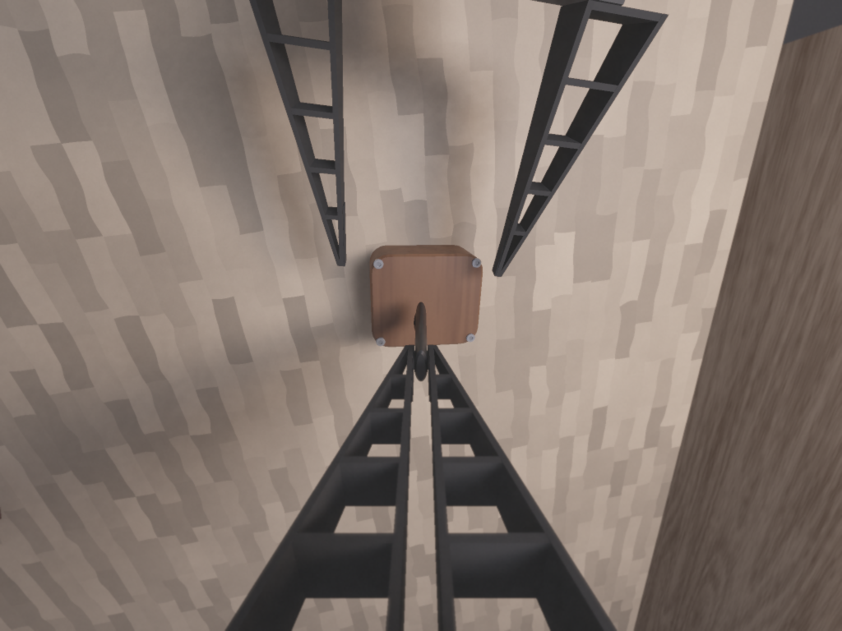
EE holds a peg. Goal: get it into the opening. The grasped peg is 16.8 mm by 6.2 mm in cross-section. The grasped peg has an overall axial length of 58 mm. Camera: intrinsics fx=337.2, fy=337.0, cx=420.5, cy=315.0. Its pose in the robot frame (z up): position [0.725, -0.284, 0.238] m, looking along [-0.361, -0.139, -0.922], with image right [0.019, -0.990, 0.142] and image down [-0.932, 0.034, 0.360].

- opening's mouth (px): [418, 322]
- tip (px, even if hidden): [421, 313]
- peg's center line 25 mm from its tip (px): [421, 333]
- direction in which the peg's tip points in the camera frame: [0.00, -0.42, 0.91]
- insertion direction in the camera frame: [-0.14, -0.36, 0.92]
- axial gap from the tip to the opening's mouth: 16 mm
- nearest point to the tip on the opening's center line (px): [422, 332]
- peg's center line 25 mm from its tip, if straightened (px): [427, 330]
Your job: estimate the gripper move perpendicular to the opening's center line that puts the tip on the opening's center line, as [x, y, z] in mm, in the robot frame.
[-12.2, -0.9, 0.0]
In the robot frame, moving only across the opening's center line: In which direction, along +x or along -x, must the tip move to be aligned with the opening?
-x
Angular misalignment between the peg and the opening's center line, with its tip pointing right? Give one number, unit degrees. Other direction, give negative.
9
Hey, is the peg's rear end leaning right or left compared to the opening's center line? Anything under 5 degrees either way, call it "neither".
left
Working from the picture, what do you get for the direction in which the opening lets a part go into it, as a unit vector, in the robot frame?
[0.00, 0.00, -1.00]
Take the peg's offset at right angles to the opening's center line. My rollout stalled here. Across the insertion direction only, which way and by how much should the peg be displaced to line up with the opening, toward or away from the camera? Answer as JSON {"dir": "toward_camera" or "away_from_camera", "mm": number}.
{"dir": "away_from_camera", "mm": 12}
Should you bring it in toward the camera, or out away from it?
Out away from it
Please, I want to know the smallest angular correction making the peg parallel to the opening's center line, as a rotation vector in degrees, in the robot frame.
[8, 4, 0]
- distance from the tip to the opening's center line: 12 mm
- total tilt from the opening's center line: 9 degrees
